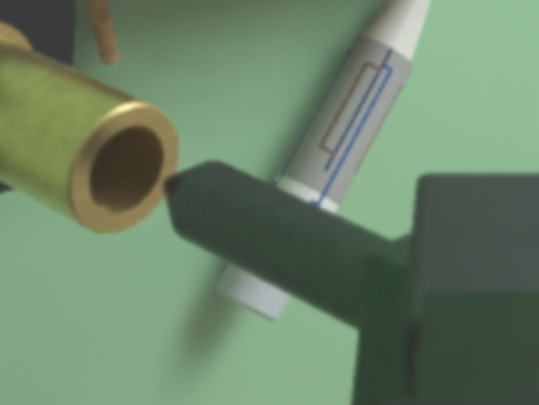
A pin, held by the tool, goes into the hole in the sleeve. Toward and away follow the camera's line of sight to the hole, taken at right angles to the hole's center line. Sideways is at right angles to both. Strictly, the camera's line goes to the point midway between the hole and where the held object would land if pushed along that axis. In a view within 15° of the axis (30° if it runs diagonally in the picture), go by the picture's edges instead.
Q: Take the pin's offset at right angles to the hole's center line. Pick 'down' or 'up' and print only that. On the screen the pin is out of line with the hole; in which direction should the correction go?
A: down
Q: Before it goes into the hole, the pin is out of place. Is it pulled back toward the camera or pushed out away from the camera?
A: Pushed out
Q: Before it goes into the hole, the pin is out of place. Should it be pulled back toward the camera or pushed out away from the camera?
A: Pulled back
